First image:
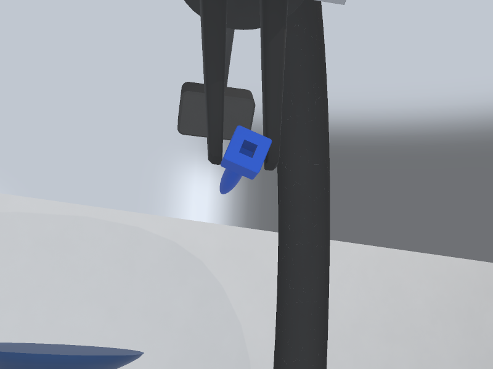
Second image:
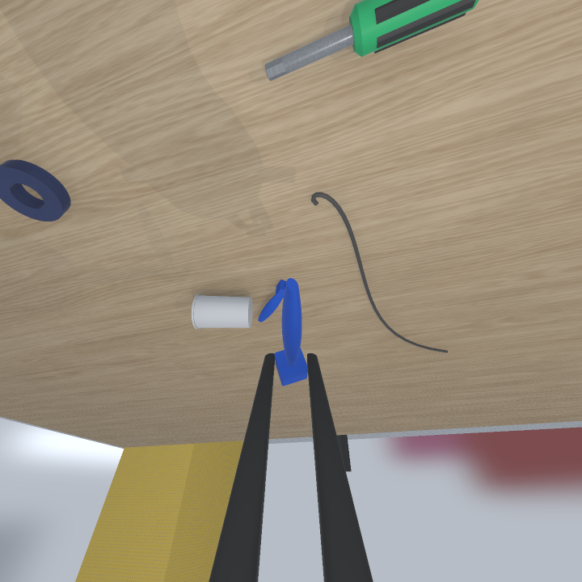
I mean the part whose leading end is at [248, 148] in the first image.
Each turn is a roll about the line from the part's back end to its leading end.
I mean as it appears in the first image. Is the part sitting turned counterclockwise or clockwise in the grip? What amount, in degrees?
18° clockwise
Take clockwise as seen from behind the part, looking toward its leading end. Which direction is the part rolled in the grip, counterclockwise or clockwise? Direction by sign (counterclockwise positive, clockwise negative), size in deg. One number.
18
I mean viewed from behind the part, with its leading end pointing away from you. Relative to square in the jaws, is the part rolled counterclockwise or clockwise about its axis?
counterclockwise
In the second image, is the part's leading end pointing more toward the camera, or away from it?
away
